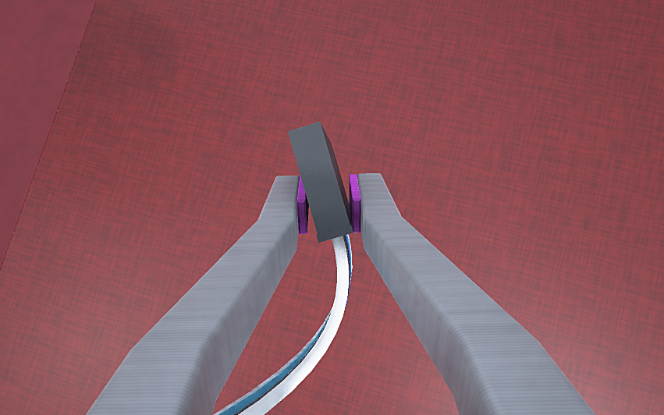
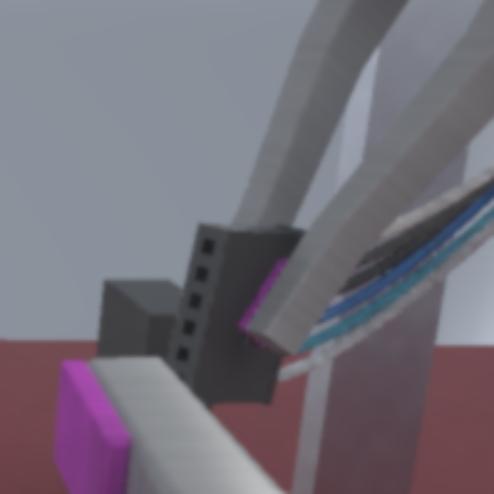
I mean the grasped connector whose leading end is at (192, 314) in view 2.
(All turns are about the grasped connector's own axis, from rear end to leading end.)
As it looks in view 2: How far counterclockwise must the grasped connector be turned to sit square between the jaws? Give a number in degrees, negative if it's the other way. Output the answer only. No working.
5
